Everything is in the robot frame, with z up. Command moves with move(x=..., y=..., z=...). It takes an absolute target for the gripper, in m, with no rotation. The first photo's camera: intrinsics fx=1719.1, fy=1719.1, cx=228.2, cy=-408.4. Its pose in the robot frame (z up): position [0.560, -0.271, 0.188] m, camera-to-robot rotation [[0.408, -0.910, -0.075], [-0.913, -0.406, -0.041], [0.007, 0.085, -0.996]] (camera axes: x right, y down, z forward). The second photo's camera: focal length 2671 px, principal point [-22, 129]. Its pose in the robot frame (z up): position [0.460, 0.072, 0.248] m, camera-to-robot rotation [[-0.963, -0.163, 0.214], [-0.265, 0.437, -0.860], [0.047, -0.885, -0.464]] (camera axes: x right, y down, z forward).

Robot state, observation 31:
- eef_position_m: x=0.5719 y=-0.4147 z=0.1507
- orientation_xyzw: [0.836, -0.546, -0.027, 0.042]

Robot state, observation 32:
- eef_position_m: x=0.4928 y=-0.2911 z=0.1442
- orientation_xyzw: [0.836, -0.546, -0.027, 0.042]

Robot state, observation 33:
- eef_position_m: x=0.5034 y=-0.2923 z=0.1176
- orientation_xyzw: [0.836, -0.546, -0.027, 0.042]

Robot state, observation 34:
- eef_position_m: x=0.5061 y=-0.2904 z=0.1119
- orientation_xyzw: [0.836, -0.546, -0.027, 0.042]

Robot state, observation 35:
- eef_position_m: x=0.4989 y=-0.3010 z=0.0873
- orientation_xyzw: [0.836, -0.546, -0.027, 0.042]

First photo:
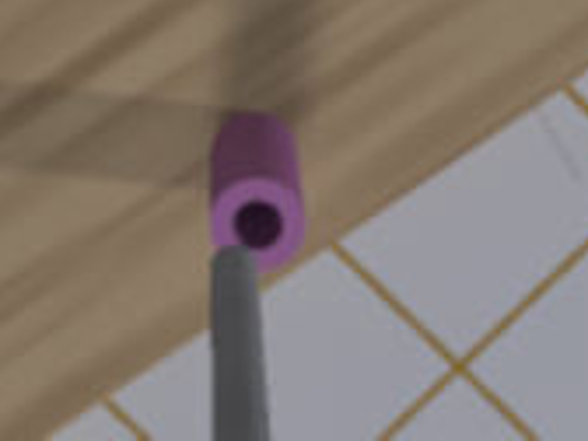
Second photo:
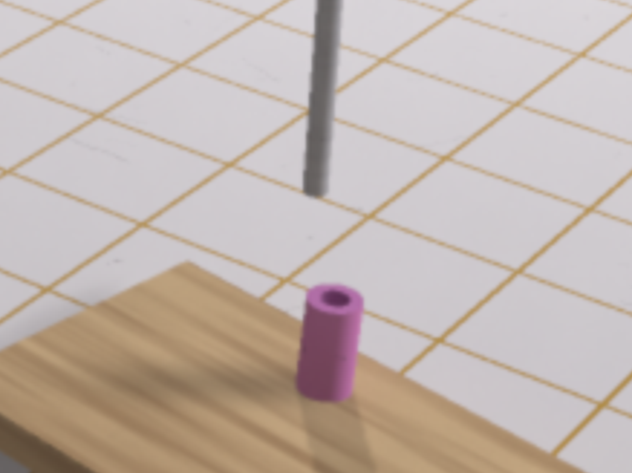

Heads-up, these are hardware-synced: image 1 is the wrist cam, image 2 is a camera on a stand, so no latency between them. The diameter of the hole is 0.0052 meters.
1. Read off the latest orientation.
[0.836, -0.546, -0.027, 0.042]
